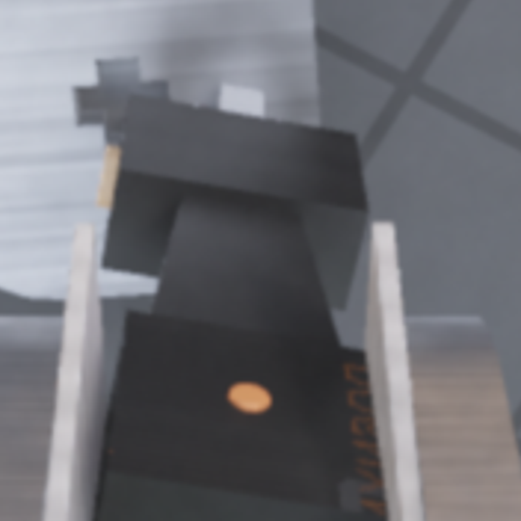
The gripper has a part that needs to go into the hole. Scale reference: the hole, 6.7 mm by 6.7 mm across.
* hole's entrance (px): (121, 103)
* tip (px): (233, 128)
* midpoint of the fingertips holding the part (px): (233, 390)
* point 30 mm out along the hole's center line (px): (87, 313)
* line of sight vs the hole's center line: 22°
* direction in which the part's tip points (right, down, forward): [0.00, -0.37, 0.93]
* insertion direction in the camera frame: [0.00, -0.37, 0.93]

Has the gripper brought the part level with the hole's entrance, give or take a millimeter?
yes
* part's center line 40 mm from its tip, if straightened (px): (233, 449)
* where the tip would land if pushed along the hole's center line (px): (233, 128)

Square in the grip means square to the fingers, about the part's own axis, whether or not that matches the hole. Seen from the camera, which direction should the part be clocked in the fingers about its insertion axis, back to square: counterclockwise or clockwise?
counterclockwise

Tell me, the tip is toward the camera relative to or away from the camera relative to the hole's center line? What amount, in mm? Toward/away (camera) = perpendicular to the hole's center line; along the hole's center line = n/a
away, 1.2 mm

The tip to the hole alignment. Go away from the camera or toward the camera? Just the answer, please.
toward

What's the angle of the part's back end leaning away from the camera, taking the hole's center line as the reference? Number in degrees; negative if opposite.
0

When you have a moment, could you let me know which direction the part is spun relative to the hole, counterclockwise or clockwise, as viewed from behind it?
Clockwise

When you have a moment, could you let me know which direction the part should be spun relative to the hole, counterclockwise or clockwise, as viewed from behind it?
Counterclockwise

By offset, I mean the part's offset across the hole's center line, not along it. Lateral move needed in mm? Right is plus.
-7.9 mm

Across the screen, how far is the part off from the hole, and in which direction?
7.9 mm to the right
